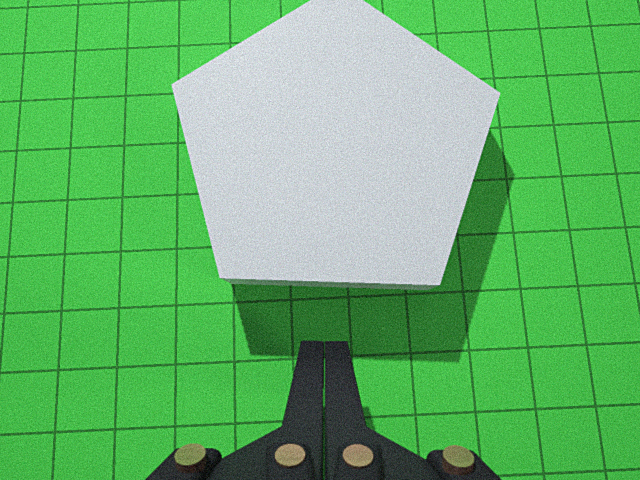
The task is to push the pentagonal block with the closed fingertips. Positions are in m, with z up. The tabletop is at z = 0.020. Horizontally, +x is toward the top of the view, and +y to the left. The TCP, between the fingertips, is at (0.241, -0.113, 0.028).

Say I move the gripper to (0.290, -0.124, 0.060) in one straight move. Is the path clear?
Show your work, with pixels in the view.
Path of the gripper's tip: (324, 373) to (377, 119)
Height above the table: 0.008 m to 0.040 m
Nothing is in the way.
Answer: Yes.
